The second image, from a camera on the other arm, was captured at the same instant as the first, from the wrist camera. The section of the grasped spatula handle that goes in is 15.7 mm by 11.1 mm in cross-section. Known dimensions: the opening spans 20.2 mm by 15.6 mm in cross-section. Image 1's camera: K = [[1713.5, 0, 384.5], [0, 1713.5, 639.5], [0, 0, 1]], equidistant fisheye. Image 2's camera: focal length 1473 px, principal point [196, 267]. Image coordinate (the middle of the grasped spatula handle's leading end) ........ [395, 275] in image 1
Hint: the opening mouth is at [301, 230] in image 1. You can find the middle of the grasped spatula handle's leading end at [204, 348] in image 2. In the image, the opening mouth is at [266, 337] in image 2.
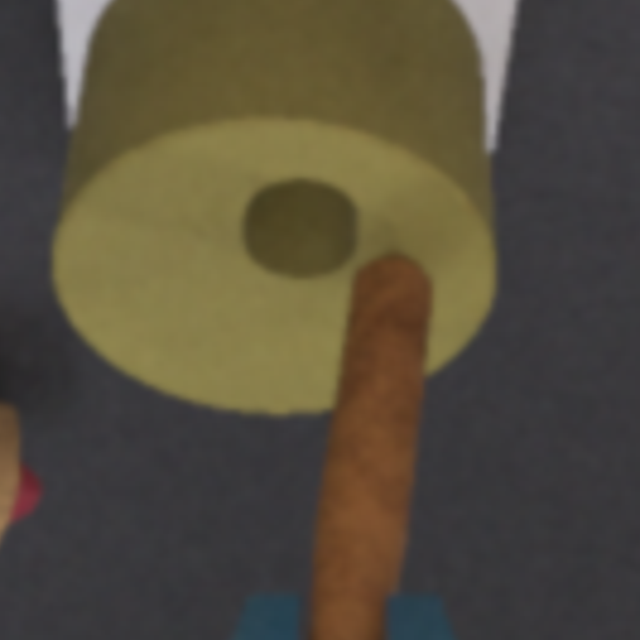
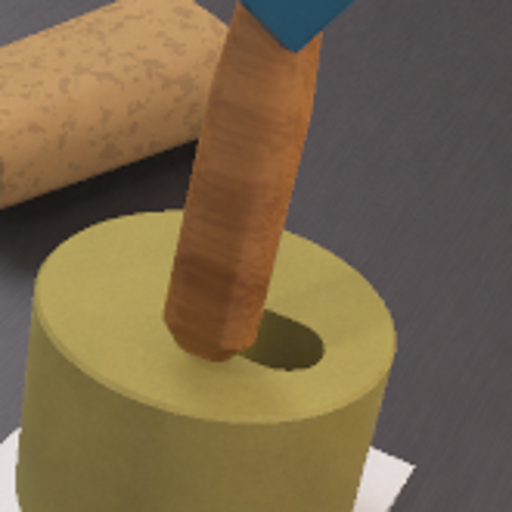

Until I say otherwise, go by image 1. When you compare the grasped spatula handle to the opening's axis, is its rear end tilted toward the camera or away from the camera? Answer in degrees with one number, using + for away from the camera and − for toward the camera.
0

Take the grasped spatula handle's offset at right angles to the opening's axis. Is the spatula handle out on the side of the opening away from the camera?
Yes

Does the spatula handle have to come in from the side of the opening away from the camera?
Yes
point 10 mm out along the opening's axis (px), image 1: [299, 285]
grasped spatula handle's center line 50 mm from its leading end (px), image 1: [354, 582]
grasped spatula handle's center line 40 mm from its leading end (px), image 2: [256, 118]
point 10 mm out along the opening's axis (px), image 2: [277, 287]
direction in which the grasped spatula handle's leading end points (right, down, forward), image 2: [-0.19, 0.88, 0.44]
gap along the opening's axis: 3 mm
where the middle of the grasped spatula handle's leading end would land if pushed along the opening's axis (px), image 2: [201, 361]
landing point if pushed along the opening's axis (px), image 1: [395, 260]
